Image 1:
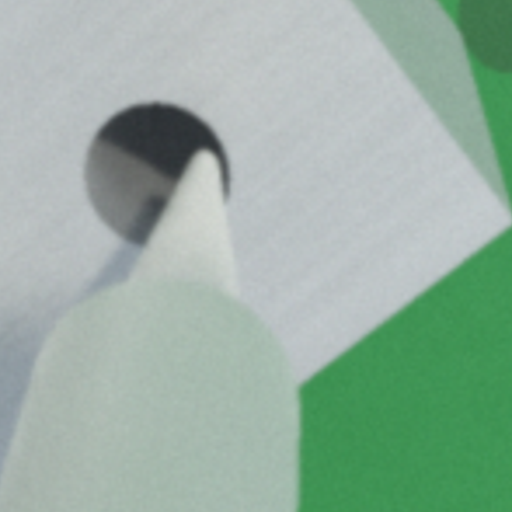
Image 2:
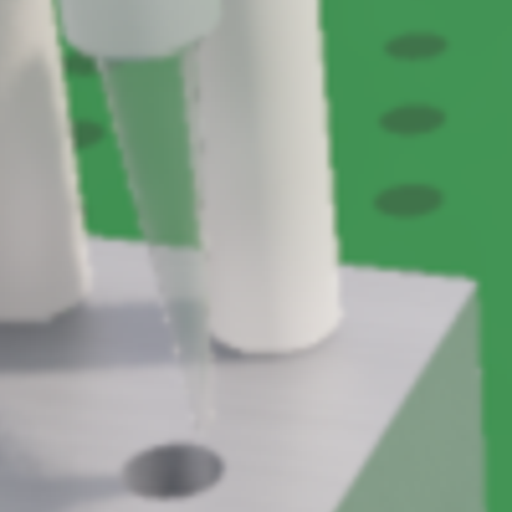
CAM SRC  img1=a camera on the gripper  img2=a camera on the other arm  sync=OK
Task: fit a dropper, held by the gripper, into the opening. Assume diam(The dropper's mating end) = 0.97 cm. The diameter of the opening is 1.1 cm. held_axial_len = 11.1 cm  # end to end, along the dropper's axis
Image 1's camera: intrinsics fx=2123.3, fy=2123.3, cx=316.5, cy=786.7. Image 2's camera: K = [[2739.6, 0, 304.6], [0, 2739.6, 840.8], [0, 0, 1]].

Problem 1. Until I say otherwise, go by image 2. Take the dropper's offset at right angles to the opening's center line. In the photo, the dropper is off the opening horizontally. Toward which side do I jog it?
The left side

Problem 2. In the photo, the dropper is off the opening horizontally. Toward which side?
The right side

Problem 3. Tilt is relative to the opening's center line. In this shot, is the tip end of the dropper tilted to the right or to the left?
It's tilted to the right.

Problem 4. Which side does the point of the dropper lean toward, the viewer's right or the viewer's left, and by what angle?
The viewer's right, 2°

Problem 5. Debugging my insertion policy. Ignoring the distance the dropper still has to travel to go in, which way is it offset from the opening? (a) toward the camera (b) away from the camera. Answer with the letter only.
a

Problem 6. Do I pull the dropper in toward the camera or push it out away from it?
Push it out away from the camera, 2 mm.

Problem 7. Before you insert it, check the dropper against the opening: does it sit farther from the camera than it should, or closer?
Closer
